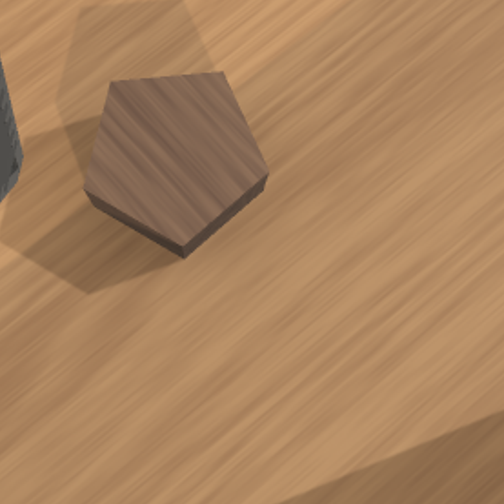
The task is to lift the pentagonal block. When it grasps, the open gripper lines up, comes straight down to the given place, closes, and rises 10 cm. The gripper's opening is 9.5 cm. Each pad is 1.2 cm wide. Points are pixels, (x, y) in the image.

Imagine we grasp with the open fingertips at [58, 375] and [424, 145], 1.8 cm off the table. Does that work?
No.
